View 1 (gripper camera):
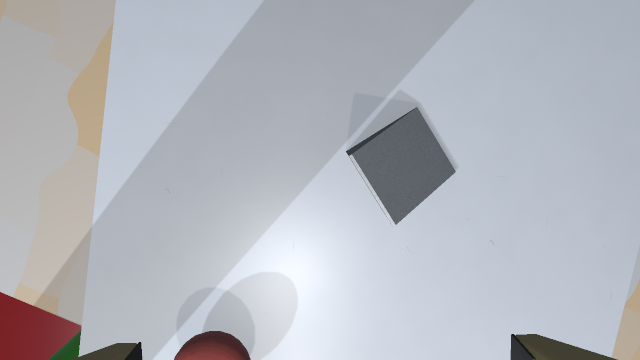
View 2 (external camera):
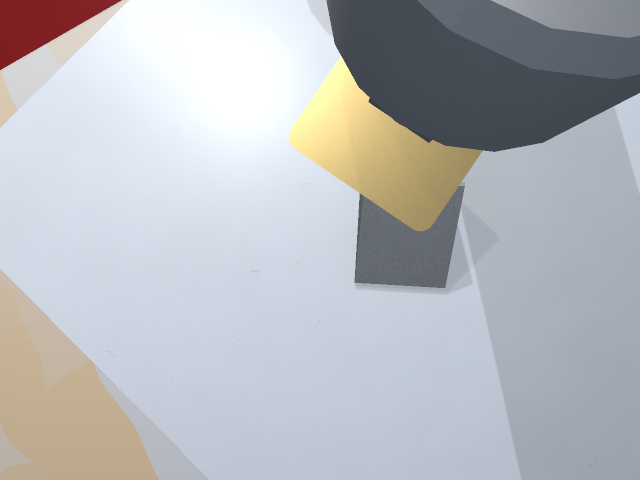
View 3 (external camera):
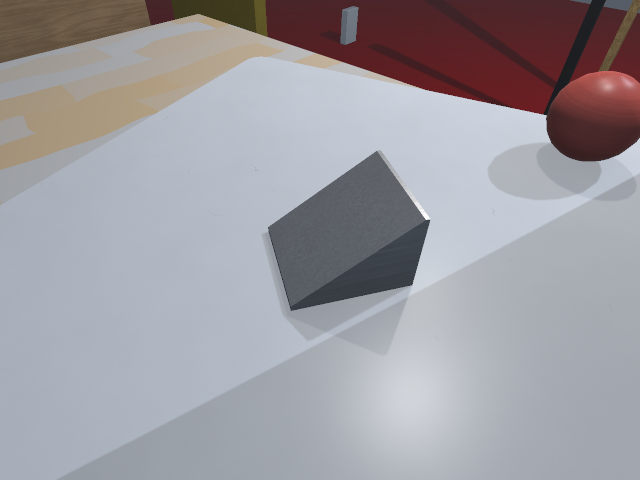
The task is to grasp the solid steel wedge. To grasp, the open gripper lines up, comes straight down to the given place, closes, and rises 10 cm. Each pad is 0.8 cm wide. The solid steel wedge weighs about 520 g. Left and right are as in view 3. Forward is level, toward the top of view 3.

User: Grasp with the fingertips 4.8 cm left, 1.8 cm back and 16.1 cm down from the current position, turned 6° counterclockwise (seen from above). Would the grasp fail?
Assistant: Yes
